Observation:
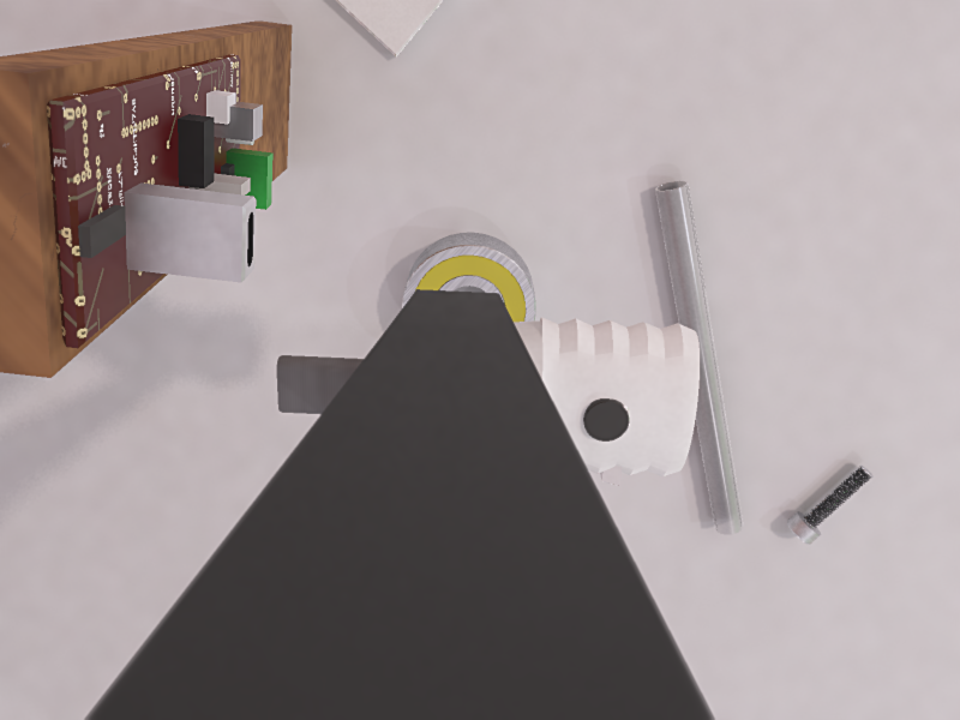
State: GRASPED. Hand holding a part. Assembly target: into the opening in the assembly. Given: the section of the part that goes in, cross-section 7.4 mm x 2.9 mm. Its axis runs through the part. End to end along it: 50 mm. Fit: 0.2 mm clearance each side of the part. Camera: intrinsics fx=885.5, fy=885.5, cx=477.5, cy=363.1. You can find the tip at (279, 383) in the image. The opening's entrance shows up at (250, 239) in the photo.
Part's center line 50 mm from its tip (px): (684, 402)
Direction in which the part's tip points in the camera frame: [-1.00, -0.05, -0.01]
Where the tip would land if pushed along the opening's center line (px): (208, 375)
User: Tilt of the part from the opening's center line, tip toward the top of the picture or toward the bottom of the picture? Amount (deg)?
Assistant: Down, 4°
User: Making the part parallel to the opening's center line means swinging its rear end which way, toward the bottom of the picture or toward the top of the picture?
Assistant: Down
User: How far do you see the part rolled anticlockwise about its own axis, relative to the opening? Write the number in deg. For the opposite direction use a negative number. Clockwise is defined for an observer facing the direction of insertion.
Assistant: 0
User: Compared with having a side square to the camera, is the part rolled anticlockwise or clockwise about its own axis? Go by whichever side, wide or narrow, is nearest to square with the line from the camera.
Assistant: Anticlockwise
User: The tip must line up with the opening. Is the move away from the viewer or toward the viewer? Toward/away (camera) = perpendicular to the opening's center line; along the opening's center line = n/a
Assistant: Away
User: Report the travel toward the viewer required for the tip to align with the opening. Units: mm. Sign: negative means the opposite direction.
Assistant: -14.4
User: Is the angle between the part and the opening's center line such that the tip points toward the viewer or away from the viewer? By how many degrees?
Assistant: Away, 1°
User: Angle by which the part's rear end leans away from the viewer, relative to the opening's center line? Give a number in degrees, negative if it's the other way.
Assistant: -1
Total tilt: 4°
